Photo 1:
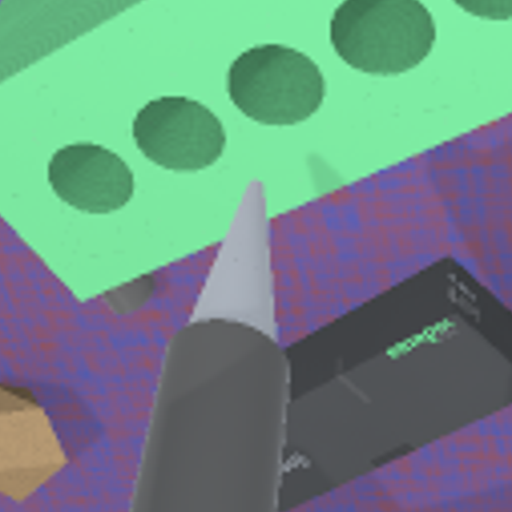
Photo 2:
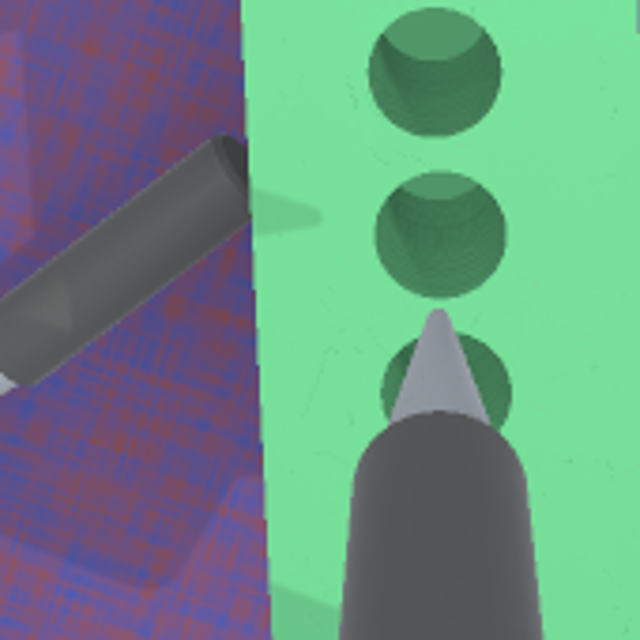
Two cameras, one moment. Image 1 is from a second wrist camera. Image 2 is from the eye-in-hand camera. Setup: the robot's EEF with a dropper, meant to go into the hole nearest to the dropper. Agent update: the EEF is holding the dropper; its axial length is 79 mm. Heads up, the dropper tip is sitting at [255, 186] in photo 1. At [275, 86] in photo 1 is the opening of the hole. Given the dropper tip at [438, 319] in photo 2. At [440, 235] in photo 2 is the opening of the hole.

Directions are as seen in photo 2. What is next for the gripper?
It's lined up and straight, so push it straight in.
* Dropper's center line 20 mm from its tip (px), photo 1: [238, 295]
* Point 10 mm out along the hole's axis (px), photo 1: [268, 125]
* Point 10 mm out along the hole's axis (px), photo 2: [441, 272]
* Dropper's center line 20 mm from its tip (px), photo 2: [439, 424]
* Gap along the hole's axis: 22.8 mm
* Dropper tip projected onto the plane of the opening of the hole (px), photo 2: [436, 227]
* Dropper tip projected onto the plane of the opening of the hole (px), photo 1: [272, 91]
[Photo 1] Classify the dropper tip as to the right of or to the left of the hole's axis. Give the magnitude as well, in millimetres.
Left, 0.4 mm
